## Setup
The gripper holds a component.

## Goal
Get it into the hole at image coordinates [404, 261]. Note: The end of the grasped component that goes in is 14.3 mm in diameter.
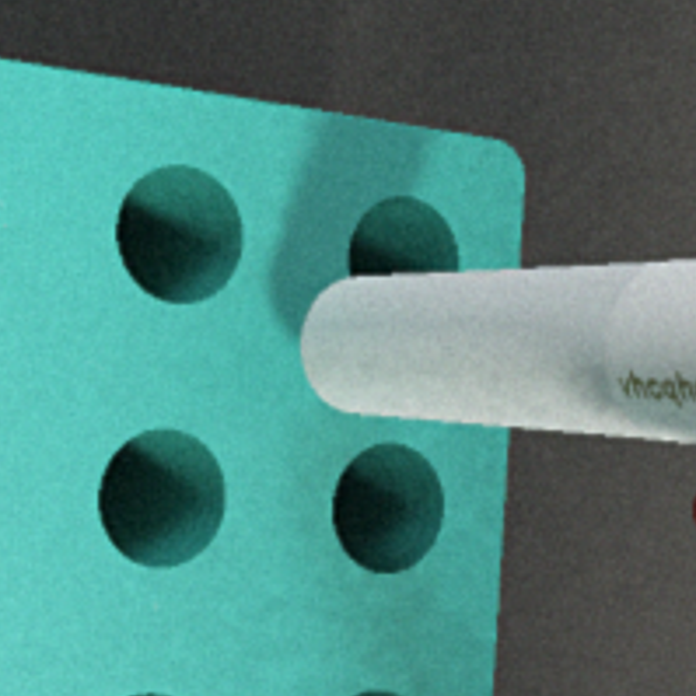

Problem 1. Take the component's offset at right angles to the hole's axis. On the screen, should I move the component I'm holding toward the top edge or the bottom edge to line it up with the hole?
top
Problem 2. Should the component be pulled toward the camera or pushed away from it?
pushed
